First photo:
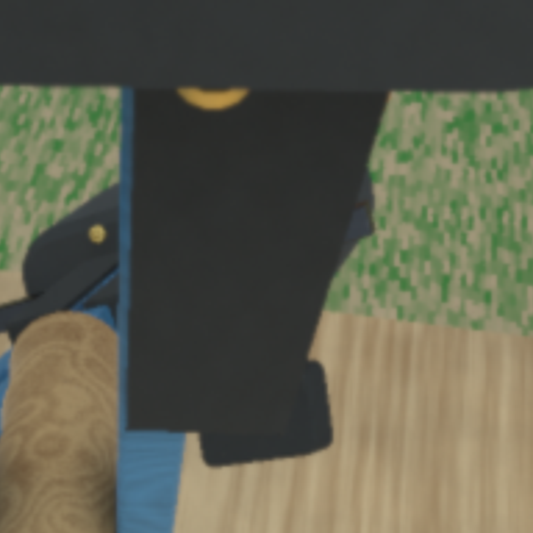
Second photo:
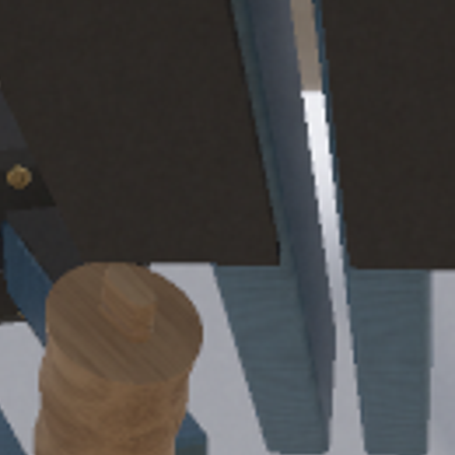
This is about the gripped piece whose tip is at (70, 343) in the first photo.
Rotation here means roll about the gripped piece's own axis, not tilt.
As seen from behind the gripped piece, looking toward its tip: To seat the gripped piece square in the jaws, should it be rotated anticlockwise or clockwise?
anticlockwise
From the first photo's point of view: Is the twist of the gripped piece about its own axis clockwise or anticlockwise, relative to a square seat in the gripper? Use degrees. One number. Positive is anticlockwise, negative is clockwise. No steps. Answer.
-22
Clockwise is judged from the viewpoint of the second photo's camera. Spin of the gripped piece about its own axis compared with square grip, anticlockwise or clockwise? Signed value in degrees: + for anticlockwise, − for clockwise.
22
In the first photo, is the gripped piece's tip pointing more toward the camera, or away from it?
away
